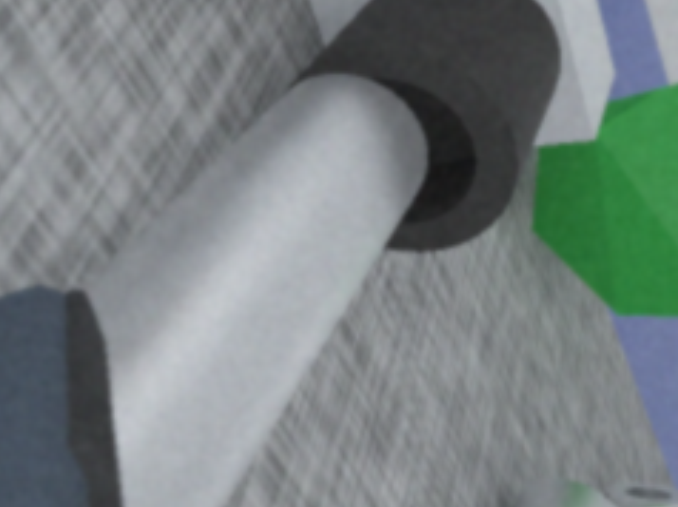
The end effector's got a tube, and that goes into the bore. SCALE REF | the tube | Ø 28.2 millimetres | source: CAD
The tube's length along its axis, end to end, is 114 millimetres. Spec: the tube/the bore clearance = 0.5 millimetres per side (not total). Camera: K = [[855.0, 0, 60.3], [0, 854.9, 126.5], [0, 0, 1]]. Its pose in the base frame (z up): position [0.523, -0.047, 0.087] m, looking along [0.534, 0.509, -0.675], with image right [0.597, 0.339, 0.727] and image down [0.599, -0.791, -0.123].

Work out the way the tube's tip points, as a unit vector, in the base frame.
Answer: [0.49, 0.87, -0.02]
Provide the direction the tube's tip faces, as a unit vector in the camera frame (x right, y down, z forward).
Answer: [0.57, -0.39, 0.72]
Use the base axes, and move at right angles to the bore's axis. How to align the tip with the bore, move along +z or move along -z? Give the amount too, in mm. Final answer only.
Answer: 5.8 mm +z
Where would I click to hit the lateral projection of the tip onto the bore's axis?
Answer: (381, 162)
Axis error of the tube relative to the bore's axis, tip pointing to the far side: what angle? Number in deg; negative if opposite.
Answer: 3
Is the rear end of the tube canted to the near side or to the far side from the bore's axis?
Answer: Near side
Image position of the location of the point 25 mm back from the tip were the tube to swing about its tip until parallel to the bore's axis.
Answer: (290, 220)
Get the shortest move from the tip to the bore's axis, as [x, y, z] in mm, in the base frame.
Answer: [3.2, -1.6, 5.8]
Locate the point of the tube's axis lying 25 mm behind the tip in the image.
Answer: (291, 212)
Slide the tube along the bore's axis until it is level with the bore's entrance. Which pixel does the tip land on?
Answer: (350, 139)
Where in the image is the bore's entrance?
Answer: (387, 153)
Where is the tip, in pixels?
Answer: (344, 147)
